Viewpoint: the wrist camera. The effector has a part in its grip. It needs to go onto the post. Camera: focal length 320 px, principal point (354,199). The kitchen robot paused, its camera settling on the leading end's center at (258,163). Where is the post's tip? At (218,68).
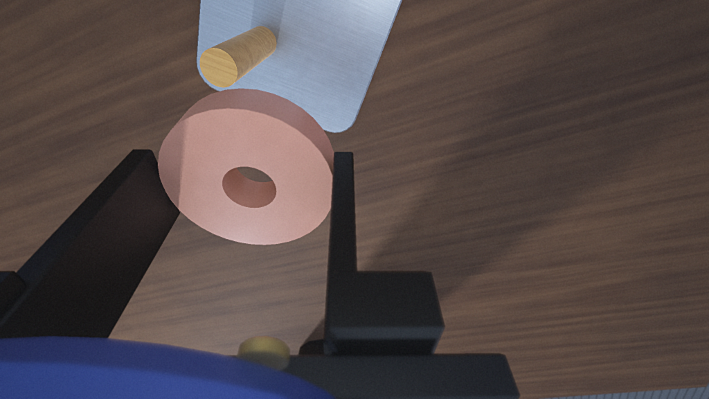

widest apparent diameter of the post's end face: 44 px
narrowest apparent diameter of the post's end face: 33 px
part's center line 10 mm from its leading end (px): (251,184)
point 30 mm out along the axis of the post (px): (174,95)
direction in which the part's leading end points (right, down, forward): [-0.02, -0.65, 0.76]
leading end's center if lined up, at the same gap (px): (160,103)
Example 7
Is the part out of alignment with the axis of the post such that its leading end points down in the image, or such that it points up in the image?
up
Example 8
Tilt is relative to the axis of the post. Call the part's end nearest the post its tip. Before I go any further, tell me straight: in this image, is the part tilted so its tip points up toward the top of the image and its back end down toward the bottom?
Yes
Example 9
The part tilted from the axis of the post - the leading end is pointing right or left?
left
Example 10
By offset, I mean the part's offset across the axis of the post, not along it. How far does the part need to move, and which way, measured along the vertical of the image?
17 mm toward the top
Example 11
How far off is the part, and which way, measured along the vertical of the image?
17 mm toward the bottom
